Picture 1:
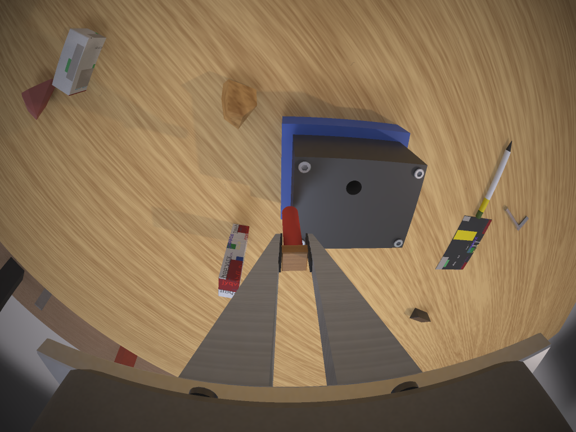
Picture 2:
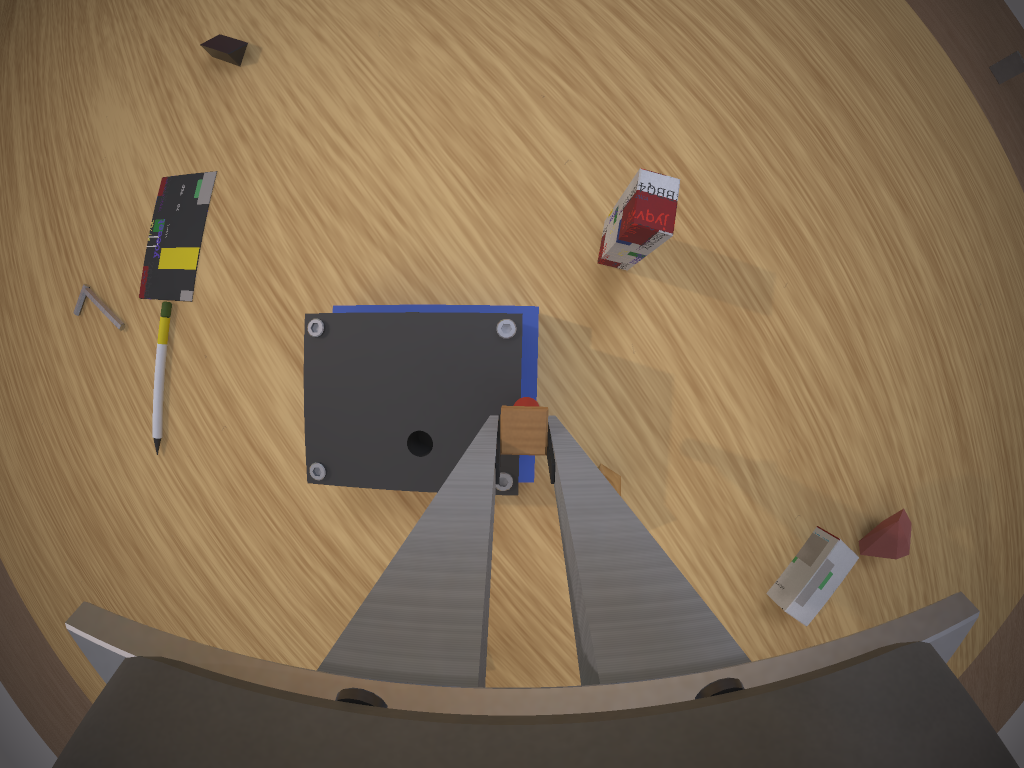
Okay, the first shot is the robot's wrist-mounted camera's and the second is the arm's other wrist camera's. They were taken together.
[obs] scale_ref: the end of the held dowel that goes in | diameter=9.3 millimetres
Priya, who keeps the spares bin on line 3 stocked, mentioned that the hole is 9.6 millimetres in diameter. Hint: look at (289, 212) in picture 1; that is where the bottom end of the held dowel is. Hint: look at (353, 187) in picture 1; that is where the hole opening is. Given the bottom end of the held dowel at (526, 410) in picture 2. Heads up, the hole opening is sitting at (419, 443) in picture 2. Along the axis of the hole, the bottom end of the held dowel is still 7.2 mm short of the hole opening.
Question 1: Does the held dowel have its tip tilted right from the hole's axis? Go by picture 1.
no
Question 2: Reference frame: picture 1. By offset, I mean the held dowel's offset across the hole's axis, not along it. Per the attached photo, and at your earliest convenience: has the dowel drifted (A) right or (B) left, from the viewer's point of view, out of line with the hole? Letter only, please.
B
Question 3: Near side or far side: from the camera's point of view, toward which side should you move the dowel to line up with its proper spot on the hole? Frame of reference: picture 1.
Near side
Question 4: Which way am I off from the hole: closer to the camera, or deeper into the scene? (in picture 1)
Deeper into the scene.
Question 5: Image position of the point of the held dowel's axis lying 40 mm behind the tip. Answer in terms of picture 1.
(294, 260)
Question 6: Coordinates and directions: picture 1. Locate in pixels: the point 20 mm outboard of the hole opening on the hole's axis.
(362, 205)
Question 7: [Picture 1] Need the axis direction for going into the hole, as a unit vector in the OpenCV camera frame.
[-0.01, -0.55, 0.83]
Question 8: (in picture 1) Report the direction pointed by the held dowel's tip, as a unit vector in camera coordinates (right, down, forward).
[-0.05, -0.54, 0.84]
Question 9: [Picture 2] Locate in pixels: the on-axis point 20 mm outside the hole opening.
(407, 455)
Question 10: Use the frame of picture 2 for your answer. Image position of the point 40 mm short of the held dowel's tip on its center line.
(524, 431)
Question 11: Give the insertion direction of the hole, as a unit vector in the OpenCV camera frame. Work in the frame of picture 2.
[0.01, -0.06, 1.00]
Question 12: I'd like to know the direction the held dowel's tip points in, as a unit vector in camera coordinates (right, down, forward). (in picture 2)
[0.05, -0.07, 1.00]
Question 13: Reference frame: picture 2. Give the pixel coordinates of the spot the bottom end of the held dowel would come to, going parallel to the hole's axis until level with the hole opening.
(525, 408)
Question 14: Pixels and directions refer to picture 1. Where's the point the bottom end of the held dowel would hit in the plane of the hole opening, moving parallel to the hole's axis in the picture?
(289, 206)
